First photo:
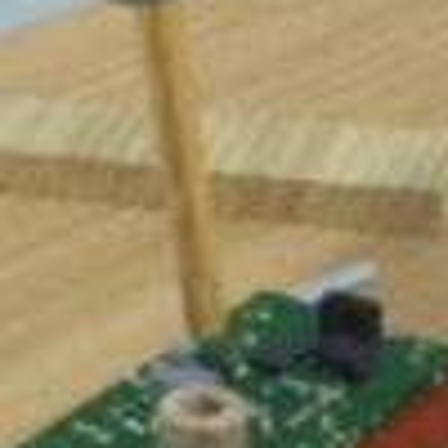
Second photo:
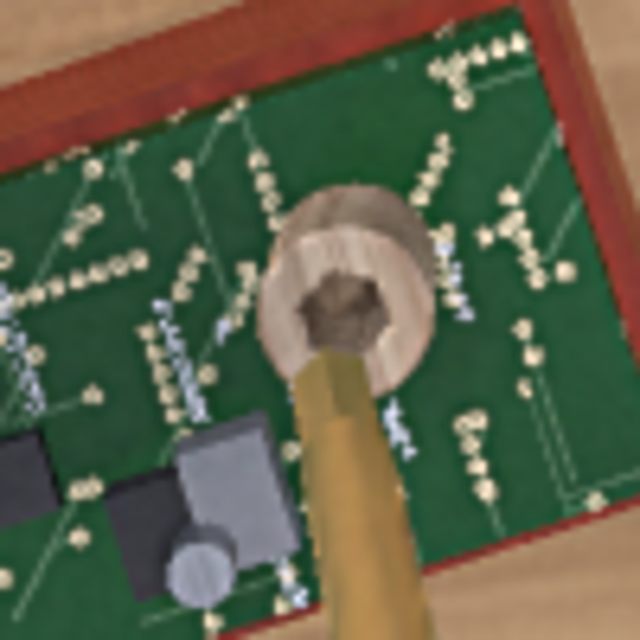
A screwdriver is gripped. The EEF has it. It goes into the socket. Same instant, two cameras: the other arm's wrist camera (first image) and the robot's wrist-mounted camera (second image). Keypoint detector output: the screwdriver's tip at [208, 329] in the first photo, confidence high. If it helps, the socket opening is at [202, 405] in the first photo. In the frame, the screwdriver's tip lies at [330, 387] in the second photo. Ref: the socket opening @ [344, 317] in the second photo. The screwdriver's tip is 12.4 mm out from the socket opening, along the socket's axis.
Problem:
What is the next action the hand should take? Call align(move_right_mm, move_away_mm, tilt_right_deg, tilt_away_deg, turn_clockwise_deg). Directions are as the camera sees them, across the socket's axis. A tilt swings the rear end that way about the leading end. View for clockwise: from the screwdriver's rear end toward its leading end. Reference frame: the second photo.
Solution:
align(0.0, 0.9, -11, 1, -6)
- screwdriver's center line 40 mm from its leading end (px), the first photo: [165, 53]
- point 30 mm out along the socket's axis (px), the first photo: [210, 205]
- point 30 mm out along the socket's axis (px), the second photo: [300, 540]
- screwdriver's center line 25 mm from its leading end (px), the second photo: [373, 594]
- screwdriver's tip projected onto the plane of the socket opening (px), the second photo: [347, 305]
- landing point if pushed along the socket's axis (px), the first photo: [205, 408]
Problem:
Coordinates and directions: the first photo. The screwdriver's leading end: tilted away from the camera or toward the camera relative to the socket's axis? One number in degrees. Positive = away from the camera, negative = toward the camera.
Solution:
+6
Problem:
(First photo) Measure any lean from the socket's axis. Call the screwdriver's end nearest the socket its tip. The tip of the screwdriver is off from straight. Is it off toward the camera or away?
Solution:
away
